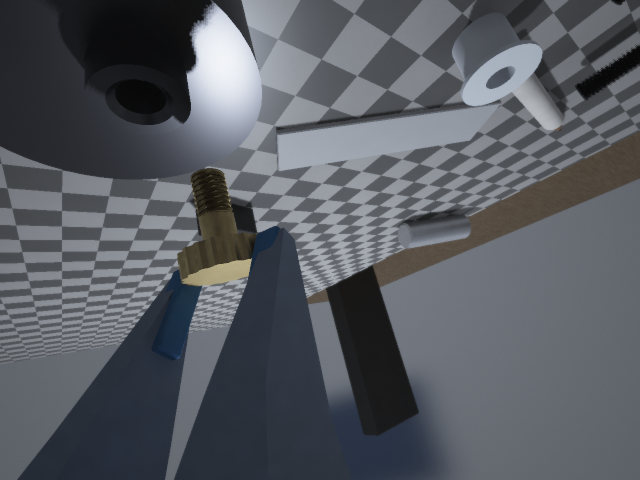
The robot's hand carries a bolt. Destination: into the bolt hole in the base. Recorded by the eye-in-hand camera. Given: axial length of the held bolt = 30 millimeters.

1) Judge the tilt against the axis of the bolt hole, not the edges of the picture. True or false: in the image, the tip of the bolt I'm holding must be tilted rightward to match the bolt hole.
True
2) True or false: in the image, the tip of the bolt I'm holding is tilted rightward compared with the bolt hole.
False
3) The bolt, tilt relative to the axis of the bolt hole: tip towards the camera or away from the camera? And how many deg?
towards, 4°
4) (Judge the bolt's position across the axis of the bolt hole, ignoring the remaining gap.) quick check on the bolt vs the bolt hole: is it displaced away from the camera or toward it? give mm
away from the camera, 13.6 mm
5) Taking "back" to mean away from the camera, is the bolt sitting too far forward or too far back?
too far back
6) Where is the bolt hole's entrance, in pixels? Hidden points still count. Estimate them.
(141, 104)
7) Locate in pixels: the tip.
(207, 176)
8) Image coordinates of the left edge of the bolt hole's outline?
(115, 103)
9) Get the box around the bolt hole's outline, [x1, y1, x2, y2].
[115, 85, 166, 120]
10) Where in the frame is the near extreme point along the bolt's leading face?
(207, 167)
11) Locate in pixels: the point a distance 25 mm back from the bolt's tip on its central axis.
(224, 255)
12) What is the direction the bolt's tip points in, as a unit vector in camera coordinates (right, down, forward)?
[-0.28, -0.93, 0.24]
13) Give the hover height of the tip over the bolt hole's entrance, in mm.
13.4 mm
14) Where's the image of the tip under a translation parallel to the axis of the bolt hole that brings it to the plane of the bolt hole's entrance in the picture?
(201, 139)
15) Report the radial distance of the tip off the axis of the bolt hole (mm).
19.7 mm
